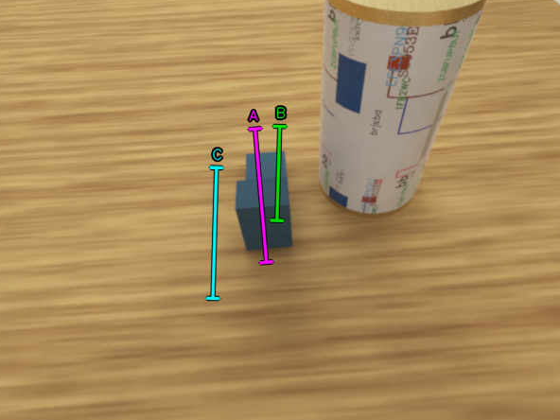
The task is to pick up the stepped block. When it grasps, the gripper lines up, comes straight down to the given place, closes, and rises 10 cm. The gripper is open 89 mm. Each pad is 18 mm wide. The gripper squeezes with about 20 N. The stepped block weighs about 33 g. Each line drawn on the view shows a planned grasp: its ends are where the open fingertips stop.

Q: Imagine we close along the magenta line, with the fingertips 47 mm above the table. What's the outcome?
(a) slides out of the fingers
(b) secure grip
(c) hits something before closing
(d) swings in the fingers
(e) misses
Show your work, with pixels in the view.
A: Open fingertips: (255, 128) and (266, 262)
Way in: clear.
Between the pads: nothing. They close 7 mm short of it.
Answer: e
